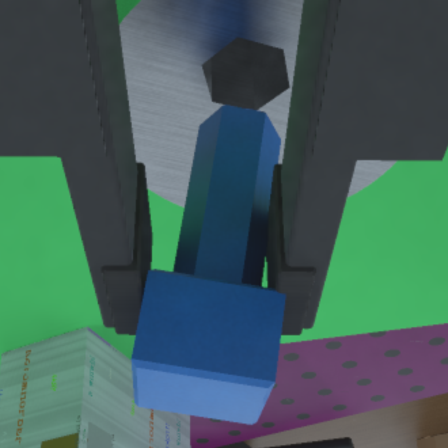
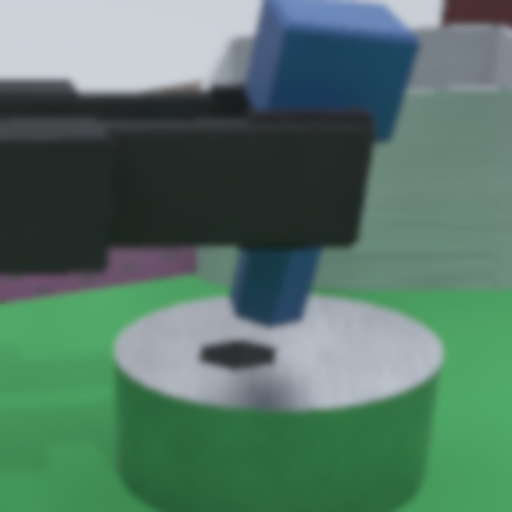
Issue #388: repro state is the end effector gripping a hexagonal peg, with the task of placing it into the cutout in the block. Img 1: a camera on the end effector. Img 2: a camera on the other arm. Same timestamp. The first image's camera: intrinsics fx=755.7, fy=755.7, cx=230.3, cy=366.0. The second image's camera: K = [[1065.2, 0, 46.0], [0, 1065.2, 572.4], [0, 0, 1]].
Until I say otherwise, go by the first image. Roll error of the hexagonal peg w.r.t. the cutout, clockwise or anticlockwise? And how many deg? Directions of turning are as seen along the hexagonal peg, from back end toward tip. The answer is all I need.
Anticlockwise, 12°
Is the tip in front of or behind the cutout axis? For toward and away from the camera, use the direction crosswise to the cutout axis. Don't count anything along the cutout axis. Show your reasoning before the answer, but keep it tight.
The first image: tip at (241,128), cutout at (246,76)
The second image: tip at (264,312), cutout at (237,354)
Let g be the gap along the axis, d the offset away from the first image's camera, and s the offset to the right in the first image
s ≈ -1.7 mm
In the first image it looks 10.0 mm out along the axis: 0.64 g + 0.76 d + 0.01 s = 10.0
In the second image it looks 8.9 mm out along the axis: 0.93 g + 0.12 d + 0.34 s = 8.9
Solving: g = 9.5 mm, d = 5.2 mm
=> Behind
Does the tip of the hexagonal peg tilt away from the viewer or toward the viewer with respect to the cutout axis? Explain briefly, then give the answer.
If it were straight, the hexagonal peg would be seen about 44° from end-on
It's seen about 52° from end-on
Its back end leans 52 - 44 = 8° away from the viewer, so its tip points toward the viewer
=> Toward
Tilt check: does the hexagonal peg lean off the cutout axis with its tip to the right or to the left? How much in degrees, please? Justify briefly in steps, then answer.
Tip at (241,128)
50 mm back along its center line: (205,351)
If it were straight, that would be at (251,336)
The difference has a component of 47.3 px to the left
At about 5.6 px/mm, that's 47.3 / 5.6 = 8.4 mm
Its back end leans asin(8.4 / 50) = 10° that way, so its tip points to the right
=> Right, 10°
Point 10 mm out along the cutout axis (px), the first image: (248,110)
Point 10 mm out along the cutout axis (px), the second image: (239,310)
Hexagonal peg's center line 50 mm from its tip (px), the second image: (326,66)
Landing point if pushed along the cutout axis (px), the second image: (261,354)
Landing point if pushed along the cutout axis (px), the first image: (239,96)
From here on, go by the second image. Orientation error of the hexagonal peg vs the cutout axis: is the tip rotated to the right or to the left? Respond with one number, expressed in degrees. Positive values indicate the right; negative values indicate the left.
-10
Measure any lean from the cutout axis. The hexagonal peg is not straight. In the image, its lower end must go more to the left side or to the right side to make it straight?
right
